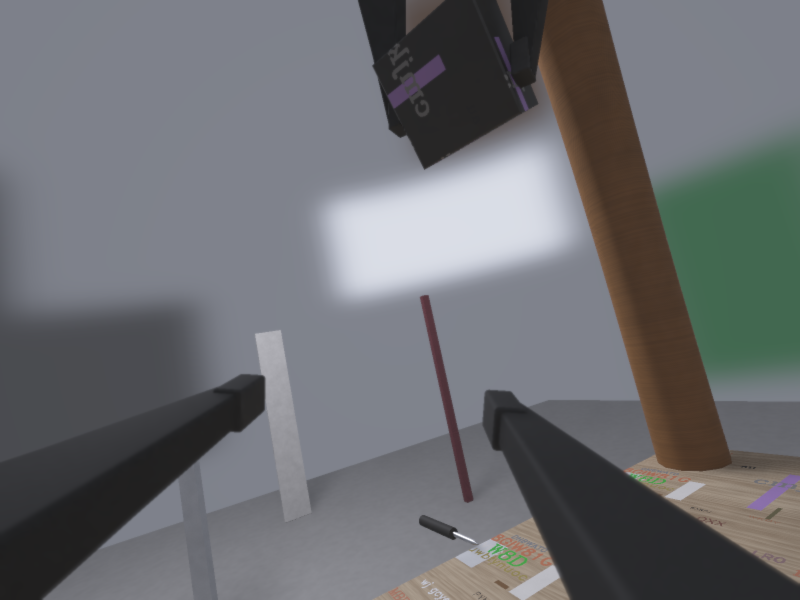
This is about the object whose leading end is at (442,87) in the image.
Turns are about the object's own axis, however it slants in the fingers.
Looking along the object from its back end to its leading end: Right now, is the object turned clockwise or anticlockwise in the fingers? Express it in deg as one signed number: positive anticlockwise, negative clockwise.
-10
